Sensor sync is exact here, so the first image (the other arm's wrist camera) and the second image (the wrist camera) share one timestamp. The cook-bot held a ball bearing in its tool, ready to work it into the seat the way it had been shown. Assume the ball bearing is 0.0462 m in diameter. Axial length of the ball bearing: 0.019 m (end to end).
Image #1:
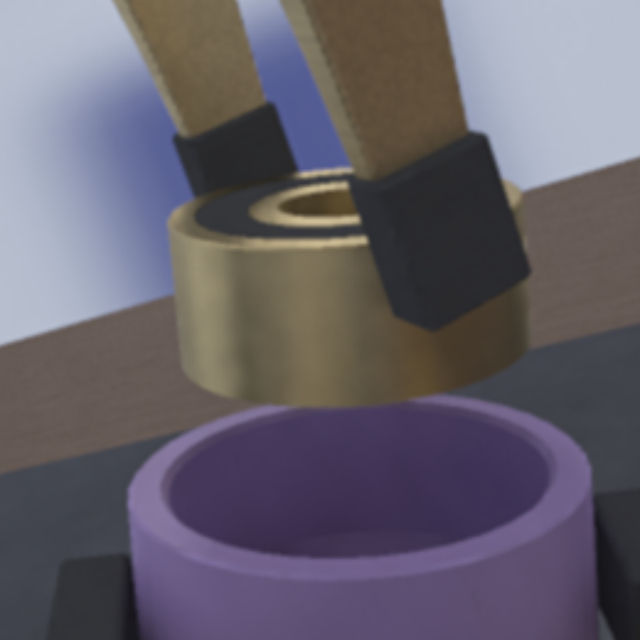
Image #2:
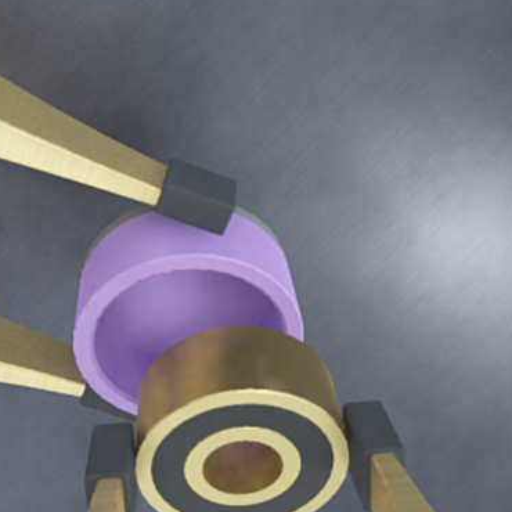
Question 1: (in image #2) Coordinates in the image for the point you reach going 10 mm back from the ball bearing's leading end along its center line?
(239, 434)
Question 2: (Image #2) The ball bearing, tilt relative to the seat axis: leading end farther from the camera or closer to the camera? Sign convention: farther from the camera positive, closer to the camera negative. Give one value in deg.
2
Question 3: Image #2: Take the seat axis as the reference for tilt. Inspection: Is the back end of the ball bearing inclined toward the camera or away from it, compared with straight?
The back end is inclined 2° toward the camera.
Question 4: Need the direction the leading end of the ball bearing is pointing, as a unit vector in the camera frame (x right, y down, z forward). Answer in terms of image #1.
[0.09, 0.99, 0.12]
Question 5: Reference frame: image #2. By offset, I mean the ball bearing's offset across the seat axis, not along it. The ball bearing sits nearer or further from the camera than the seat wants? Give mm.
Further, 6.4 mm.
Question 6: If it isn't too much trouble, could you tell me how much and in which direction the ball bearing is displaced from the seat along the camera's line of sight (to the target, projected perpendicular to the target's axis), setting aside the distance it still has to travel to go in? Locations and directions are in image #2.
6.4 mm away from the camera
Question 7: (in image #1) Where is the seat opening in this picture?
(357, 467)
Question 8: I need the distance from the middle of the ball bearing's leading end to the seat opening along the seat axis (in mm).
12.5
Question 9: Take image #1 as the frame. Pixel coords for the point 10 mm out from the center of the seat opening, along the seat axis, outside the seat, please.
(351, 389)
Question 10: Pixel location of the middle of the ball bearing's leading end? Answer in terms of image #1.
(355, 341)
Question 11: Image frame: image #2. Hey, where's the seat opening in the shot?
(189, 346)
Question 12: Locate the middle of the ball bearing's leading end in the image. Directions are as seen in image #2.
(235, 399)
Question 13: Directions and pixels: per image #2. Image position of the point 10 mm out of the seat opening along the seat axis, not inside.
(191, 377)
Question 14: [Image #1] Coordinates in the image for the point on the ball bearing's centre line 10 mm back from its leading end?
(349, 267)
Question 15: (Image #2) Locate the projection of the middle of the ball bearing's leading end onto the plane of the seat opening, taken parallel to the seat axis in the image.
(230, 360)
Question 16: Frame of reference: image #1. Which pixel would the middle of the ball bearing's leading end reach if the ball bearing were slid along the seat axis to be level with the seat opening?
(361, 433)
